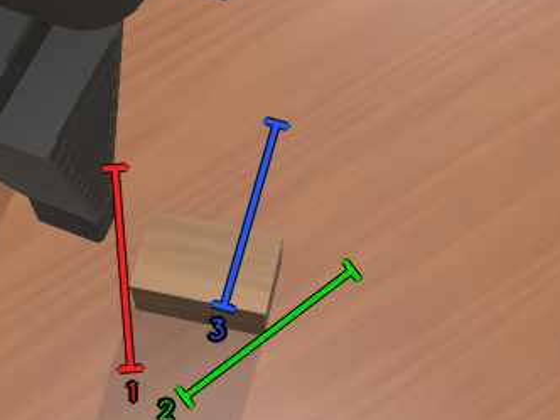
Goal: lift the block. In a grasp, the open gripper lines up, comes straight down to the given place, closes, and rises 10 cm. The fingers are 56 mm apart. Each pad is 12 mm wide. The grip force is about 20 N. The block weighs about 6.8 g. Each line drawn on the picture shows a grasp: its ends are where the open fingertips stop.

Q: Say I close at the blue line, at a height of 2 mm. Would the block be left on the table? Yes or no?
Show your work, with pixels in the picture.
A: Open fingertips: [223, 306] and [276, 123]
Way in: a finger hits the block at [188, 299].
Answer: Yes
